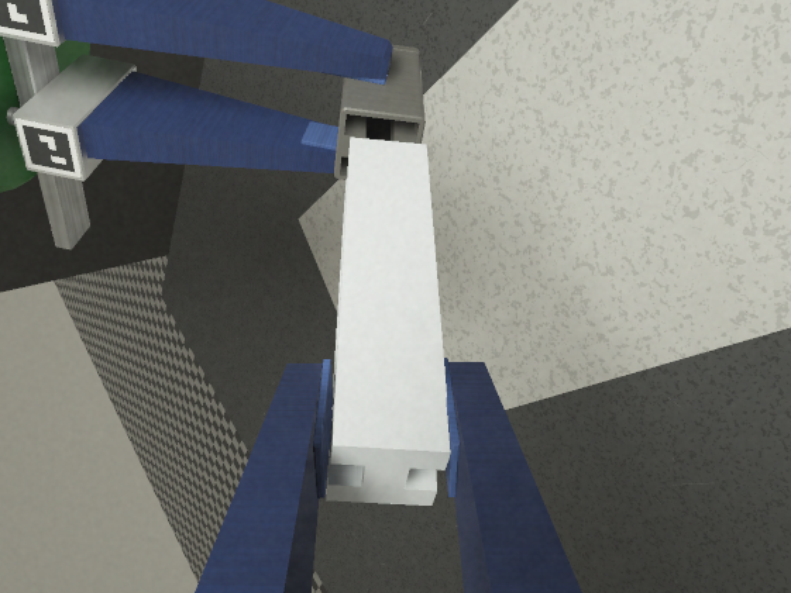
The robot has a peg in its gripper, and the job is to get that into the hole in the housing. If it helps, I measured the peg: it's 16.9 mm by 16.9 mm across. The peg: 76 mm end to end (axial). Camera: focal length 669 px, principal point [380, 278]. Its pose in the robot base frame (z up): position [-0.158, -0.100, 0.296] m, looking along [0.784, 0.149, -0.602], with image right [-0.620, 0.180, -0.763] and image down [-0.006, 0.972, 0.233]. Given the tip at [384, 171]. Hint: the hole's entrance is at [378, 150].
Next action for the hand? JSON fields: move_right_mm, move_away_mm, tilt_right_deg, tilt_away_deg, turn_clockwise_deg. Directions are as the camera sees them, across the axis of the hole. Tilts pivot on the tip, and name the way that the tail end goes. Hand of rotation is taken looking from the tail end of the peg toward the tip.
{"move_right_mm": -1.5, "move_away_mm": 1.7, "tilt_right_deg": 0, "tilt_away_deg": -3, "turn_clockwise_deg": 1}
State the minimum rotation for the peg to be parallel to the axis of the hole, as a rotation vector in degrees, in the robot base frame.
[2, 0, 2]
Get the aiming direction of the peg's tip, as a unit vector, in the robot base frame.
[0.55, -0.59, -0.59]
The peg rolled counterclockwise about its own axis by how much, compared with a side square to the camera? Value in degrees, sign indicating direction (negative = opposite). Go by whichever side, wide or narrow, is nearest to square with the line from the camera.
-6.8
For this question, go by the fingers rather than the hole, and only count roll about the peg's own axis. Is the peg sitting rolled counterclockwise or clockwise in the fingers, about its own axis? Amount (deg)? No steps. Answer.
clockwise, 7.0 degrees
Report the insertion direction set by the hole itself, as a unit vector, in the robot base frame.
[0.58, -0.55, -0.61]
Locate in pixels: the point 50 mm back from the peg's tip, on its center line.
[384, 342]
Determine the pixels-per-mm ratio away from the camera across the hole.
3.5
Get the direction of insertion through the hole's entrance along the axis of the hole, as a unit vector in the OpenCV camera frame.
[0.01, -0.68, 0.73]
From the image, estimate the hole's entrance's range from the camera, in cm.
16.6 cm
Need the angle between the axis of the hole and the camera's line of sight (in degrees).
31.9 degrees
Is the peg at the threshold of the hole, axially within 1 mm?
no
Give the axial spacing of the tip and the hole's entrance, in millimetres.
12.0 mm
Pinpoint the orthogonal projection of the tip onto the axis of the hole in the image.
[377, 178]
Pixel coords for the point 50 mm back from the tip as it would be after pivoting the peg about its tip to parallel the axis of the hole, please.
[383, 332]
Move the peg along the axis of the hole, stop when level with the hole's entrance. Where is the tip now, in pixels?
[384, 144]
